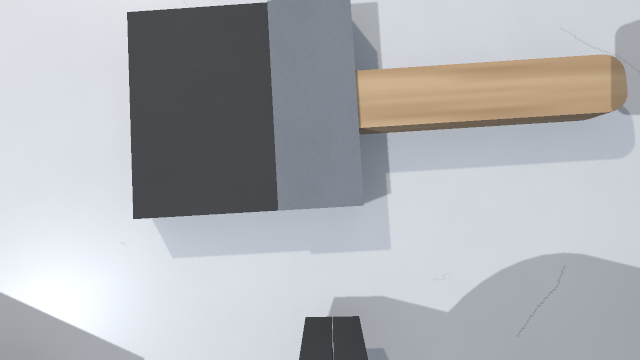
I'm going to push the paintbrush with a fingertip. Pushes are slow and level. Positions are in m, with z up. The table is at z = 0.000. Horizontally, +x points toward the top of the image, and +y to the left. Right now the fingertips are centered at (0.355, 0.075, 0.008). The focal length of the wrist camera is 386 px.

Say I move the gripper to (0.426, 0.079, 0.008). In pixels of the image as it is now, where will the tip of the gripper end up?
(318, 108)

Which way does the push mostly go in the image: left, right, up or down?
up

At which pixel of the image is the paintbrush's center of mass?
(319, 106)

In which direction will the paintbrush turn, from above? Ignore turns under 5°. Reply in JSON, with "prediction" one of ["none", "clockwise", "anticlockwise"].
{"prediction": "none"}
